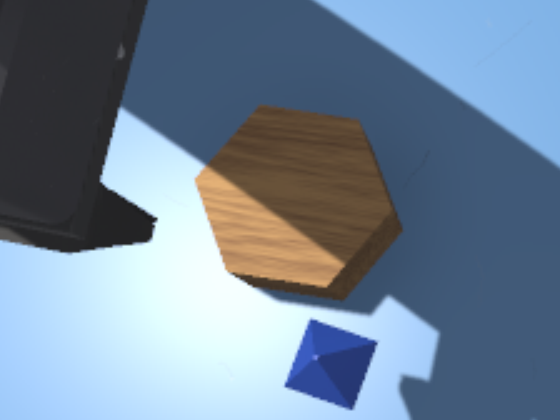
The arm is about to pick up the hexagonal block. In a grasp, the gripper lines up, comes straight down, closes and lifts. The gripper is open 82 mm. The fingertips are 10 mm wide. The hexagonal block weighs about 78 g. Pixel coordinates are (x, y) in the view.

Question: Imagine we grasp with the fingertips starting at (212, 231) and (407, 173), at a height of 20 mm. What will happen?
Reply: It's held firmly, and lifts cleanly.
